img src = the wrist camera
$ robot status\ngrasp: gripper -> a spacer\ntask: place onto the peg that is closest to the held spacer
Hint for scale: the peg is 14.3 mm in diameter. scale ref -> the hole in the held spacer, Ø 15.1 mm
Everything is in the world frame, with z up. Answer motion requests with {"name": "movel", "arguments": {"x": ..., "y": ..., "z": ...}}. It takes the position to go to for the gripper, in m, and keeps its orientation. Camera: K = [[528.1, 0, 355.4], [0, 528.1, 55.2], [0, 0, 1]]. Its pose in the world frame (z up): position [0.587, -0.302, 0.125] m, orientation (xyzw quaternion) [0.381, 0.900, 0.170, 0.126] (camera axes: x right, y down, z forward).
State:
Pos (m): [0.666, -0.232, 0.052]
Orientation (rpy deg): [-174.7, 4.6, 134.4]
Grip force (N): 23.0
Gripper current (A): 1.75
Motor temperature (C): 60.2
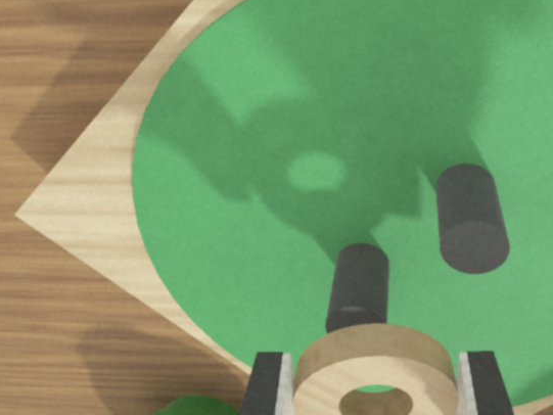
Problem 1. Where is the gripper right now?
[0.666, -0.232, 0.052]

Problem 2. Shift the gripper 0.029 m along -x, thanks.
{"name": "movel", "arguments": {"x": 0.637, "y": -0.232, "z": 0.052}}
